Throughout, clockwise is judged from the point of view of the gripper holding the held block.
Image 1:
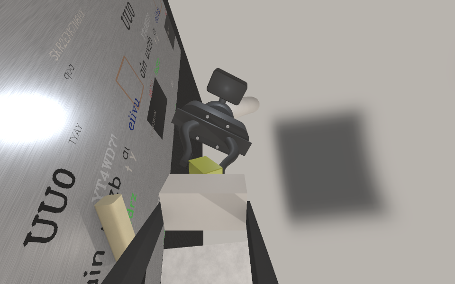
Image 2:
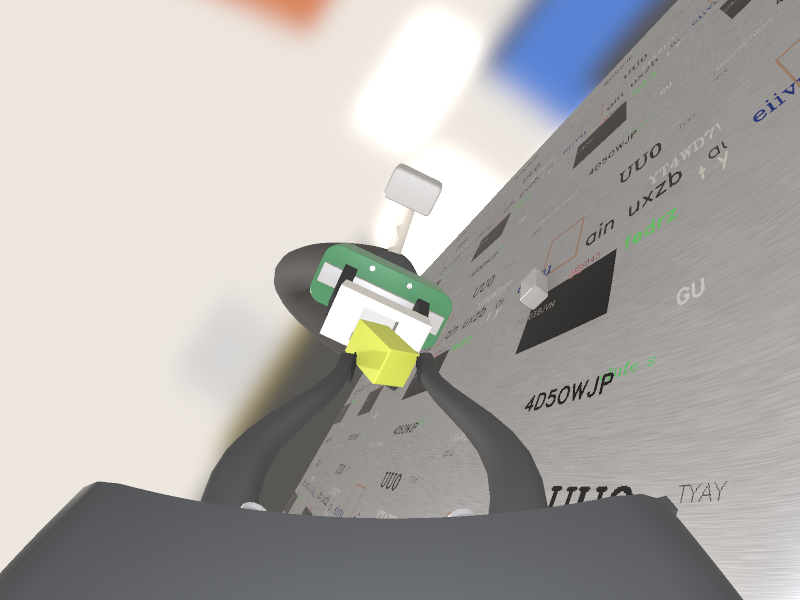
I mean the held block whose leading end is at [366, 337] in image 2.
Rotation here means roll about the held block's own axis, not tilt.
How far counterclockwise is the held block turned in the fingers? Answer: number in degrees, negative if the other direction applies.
-31
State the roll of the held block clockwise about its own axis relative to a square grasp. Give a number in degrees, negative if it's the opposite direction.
+31
